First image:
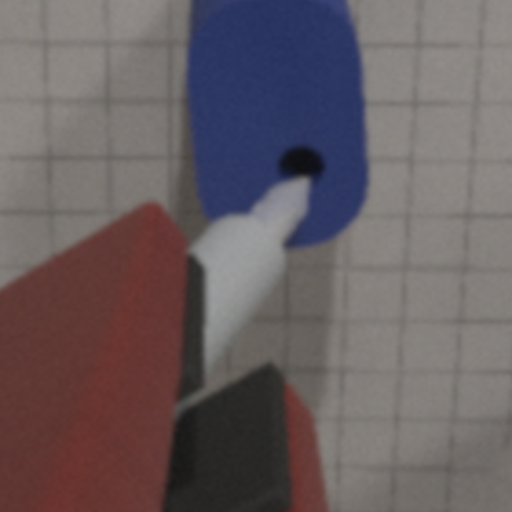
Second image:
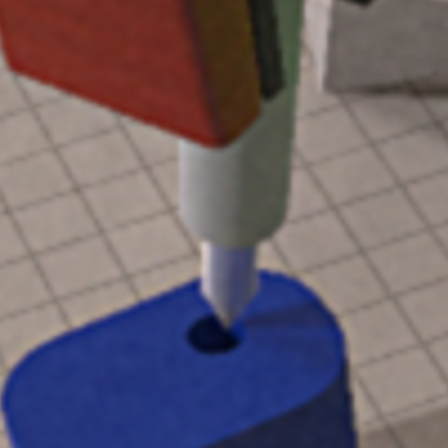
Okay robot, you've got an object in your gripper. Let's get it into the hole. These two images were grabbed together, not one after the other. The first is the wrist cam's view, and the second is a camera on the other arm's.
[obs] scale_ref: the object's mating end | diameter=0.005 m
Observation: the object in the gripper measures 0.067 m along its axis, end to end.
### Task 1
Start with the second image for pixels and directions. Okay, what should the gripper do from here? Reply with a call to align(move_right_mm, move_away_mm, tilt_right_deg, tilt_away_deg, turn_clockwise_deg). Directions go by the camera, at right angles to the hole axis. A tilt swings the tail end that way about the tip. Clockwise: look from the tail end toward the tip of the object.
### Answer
align(-1.3, -1.0, -6, 20, 0)
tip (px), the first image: (306, 180)
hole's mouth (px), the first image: (301, 167)
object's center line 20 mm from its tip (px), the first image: (252, 245)
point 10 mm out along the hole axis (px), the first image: (305, 200)
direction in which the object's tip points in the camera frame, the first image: [0.35, -0.35, 0.87]
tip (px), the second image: (228, 322)
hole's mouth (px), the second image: (216, 333)
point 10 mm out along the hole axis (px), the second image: (203, 256)
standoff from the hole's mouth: 0.3 mm
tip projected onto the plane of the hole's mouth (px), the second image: (228, 325)
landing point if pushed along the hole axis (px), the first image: (305, 179)
